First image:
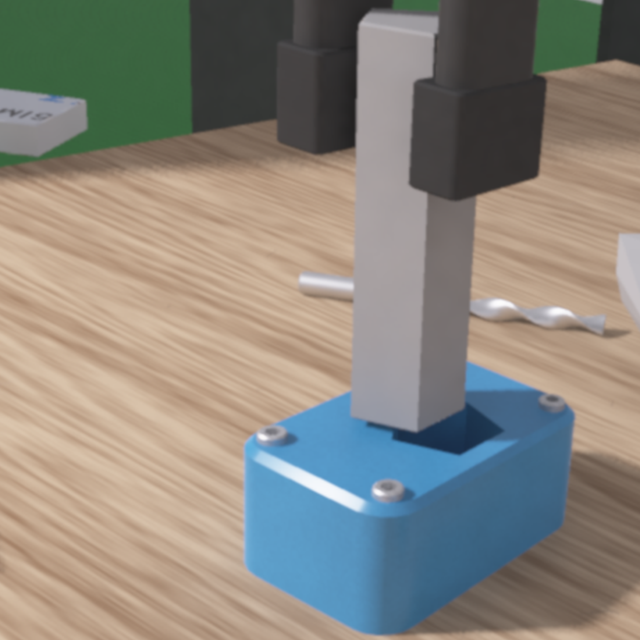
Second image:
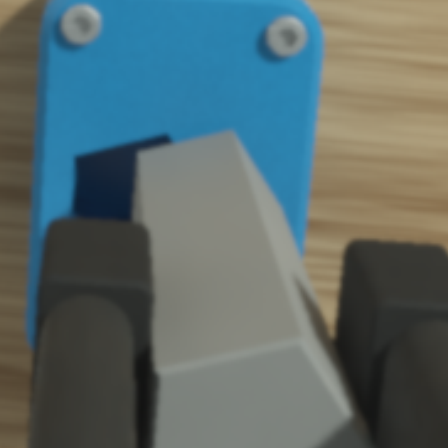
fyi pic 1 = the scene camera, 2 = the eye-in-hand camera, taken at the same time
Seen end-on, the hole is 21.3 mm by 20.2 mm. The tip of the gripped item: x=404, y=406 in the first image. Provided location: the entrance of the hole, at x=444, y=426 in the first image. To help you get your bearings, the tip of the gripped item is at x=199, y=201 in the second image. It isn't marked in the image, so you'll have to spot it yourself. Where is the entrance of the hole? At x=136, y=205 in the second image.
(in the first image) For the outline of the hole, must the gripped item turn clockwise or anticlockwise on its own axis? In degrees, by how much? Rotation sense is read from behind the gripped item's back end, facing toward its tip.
0 degrees
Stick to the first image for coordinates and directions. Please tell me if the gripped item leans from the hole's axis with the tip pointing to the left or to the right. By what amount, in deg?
Right, 1 degree
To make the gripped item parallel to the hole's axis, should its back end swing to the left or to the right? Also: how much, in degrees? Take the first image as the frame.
Right, 1 degree
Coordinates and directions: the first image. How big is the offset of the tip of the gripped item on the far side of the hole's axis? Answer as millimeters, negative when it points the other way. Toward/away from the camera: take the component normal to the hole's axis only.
4.1
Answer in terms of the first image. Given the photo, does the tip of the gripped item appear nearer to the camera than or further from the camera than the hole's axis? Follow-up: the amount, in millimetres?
Further, 4.1 mm
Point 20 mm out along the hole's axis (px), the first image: x=451, y=327
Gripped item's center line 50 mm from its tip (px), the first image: x=414, y=145
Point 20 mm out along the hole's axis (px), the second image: x=138, y=255
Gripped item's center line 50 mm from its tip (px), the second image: x=230, y=349
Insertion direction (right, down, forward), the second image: [0.05, -0.25, 0.97]
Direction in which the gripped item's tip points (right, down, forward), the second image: [0.04, -0.24, 0.97]
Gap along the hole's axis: 1.7 mm
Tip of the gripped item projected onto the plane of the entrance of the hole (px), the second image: x=199, y=197
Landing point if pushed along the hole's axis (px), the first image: x=404, y=414
